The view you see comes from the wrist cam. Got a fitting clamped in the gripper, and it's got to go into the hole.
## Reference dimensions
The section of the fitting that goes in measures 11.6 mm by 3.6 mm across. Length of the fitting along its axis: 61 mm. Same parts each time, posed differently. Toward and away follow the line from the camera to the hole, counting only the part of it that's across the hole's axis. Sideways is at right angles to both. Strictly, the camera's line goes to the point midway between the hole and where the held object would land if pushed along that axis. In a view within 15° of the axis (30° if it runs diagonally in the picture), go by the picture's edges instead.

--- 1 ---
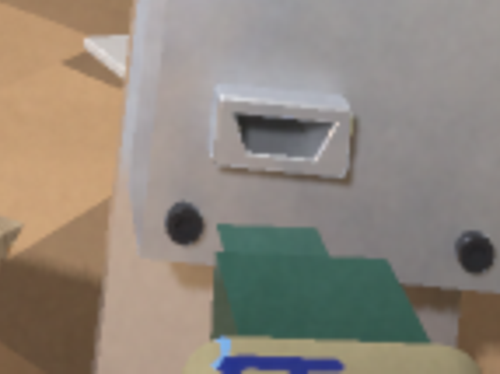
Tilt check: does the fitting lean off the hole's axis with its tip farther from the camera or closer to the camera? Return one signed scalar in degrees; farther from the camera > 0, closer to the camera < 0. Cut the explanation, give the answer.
0
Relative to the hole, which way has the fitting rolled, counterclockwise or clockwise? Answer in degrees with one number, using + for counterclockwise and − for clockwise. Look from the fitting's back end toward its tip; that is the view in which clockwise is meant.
3

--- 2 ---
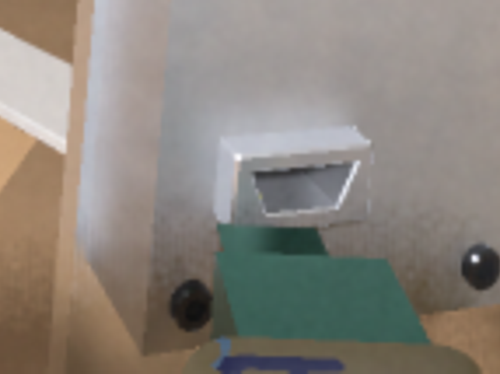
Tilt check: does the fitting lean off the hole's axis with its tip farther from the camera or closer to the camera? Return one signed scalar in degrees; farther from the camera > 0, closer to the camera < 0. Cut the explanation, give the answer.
13
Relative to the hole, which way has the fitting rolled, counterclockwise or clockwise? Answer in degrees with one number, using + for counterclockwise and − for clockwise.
1

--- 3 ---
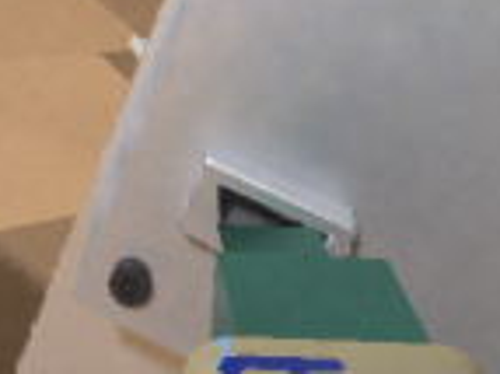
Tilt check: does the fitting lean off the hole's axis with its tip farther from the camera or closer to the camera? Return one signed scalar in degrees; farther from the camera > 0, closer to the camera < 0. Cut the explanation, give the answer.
0
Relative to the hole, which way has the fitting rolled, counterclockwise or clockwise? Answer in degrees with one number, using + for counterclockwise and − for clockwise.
18

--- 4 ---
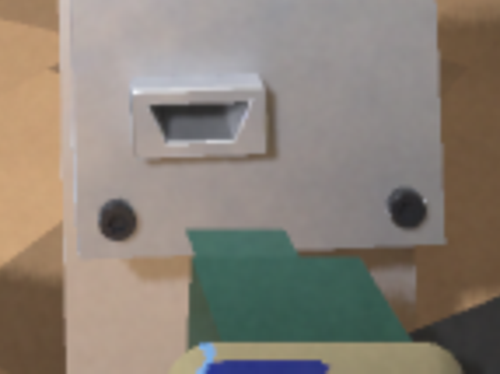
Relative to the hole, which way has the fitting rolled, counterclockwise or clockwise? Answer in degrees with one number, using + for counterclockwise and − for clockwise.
-5

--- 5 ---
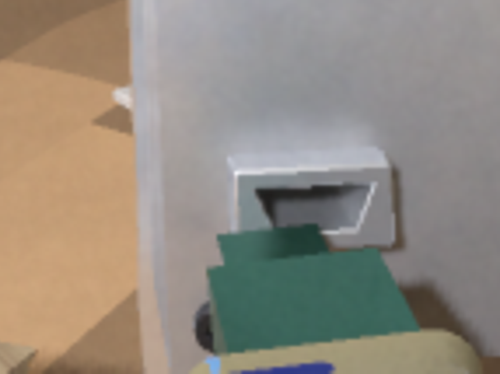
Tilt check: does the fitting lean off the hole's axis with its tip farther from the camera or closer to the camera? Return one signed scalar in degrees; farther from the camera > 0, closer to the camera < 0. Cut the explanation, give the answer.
-1
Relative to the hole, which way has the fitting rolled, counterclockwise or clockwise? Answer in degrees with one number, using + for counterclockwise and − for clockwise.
3

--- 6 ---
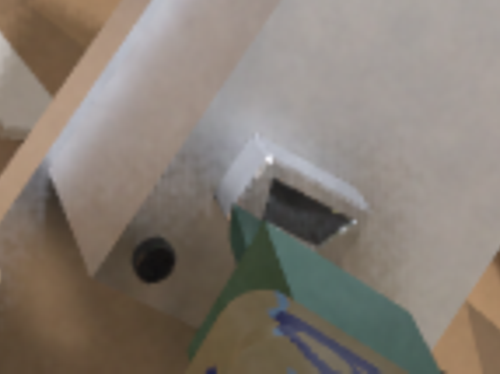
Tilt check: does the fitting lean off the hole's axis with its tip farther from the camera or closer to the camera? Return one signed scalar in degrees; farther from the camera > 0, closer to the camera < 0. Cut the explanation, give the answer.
18
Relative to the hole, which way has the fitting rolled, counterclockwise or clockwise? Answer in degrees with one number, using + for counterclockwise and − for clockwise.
2

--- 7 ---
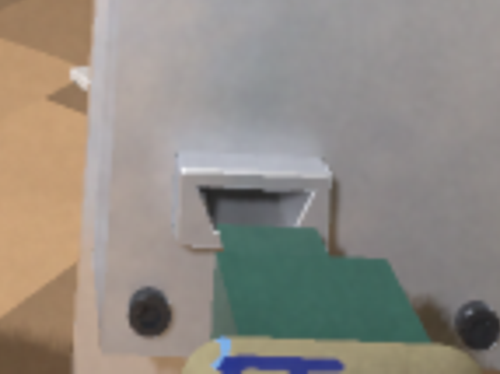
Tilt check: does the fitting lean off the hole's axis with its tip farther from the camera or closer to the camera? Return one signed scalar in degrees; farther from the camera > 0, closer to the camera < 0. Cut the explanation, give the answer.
0
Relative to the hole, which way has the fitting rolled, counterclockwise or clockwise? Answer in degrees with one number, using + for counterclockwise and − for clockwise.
0
